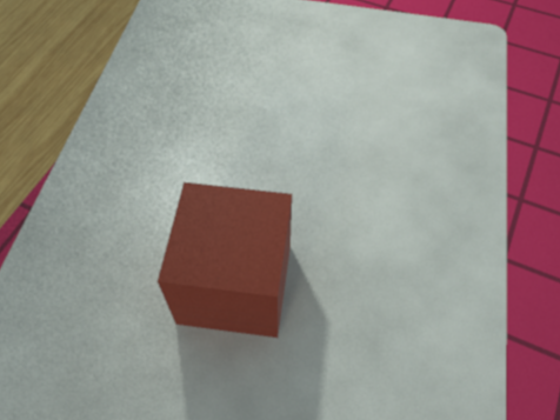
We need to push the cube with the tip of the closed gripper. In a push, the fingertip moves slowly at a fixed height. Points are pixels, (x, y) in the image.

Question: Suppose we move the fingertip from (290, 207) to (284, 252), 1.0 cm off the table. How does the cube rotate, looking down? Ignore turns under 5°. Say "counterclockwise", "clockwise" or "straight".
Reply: clockwise
